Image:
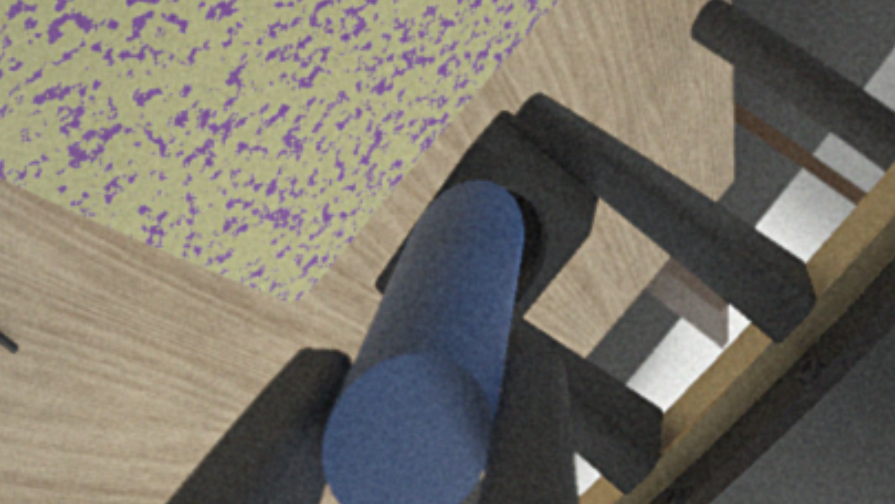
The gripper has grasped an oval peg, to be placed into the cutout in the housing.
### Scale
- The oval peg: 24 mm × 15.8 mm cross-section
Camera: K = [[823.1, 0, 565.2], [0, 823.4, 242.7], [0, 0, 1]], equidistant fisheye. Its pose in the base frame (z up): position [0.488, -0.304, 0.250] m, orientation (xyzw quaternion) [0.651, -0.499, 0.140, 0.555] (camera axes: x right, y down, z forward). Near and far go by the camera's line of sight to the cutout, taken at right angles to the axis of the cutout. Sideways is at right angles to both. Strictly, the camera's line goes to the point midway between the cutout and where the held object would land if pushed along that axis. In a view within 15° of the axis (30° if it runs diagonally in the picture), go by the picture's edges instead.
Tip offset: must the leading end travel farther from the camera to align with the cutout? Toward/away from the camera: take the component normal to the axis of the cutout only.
Yes
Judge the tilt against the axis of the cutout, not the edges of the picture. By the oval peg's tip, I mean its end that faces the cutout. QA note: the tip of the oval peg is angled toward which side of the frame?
Left
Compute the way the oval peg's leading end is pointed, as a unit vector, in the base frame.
[0.01, -0.84, -0.54]
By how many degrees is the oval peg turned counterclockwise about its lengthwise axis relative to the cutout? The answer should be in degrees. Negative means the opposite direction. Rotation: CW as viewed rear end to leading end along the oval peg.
10
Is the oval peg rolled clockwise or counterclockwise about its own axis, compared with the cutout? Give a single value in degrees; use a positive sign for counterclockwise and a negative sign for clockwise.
10
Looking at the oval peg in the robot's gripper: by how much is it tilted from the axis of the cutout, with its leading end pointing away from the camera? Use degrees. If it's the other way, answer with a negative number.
-1
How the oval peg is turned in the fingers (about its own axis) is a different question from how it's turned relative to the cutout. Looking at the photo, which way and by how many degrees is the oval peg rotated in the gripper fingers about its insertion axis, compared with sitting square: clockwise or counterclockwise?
clockwise, 26°
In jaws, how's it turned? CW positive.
+26°
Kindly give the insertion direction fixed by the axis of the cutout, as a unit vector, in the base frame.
[0.00, -0.89, -0.45]
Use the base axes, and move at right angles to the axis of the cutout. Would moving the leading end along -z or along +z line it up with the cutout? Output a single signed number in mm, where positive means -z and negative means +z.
-2.0
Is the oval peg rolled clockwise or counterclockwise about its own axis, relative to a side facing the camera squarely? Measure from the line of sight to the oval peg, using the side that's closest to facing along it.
Clockwise
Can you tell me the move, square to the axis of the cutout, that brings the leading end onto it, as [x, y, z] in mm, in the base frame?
[-2.9, -1.0, 2.0]
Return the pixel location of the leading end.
[462, 254]
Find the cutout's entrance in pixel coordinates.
[478, 258]
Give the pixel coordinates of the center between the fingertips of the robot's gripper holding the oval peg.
[428, 374]
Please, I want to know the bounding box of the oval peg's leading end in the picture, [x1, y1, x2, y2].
[403, 181, 523, 322]
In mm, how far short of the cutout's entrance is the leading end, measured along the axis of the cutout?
7.4 mm
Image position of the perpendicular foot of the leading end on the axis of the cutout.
[468, 278]
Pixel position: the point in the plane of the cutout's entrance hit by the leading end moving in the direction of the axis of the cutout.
[473, 236]
